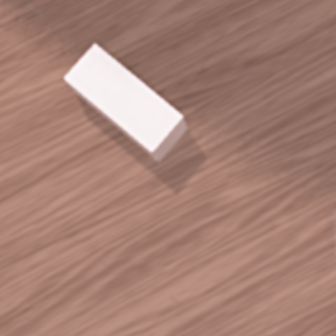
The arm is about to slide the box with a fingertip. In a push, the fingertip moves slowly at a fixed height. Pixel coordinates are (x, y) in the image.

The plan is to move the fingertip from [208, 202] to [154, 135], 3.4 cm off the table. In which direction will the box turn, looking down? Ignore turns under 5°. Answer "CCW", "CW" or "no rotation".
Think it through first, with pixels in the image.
In the image, it goes mostly up.
The center of mass is at [127, 104]. Projected to the push's height, it's at [124, 99].
The push's line passes through the center of mass.
Pushing up, through the center of mass, slides it with almost no turn.
Answer: no rotation
